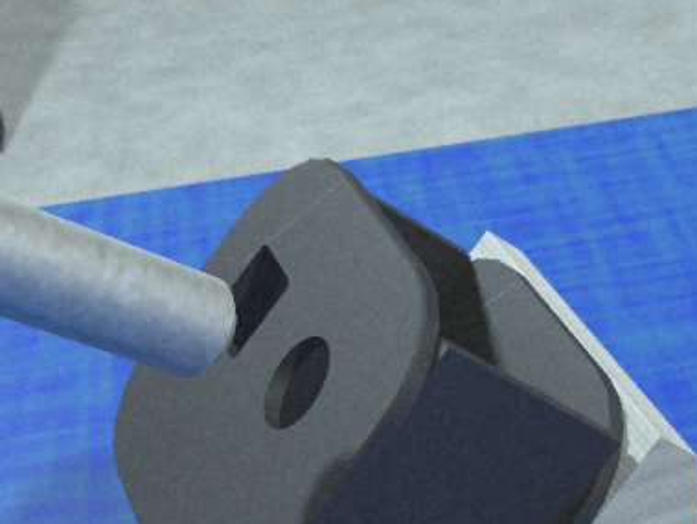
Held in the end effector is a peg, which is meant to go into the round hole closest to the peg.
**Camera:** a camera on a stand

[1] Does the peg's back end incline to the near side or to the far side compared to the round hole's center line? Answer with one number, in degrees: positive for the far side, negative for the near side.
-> -8

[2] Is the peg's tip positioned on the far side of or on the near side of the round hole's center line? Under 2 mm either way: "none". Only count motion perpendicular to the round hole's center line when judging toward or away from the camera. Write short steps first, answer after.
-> Tip at (213, 332), round hole at (296, 382)
Gap along the axis ≈ 15.0 mm
Pushed straight in, it lands at (316, 385)
Its miss has a component of 18.8 px to the near side
Scale that way ≈ 4.17 px/mm
Offset = 18.8 / 4.17 = 4.5 mm
=> Near side

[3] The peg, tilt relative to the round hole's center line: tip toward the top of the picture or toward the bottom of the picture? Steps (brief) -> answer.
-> Tip at (213, 332)
20 mm back along its center line: (63, 278)
If it were straight, that would be at (62, 255)
The difference has a component of 20.4 px toward the bottom of the picture
At about 9.55 px/mm, that's 20.4 / 9.55 = 2.1 mm
Its back end leans asin(2.1 / 20) = 6° that way, so its tip points toward the top of the picture
=> Up

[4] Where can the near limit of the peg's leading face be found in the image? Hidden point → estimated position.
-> (231, 340)

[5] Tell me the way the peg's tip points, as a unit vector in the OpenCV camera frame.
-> [0.62, 0.35, 0.71]

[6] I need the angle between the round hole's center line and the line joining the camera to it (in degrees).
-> 61 degrees

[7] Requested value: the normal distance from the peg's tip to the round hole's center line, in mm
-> 4.6 mm
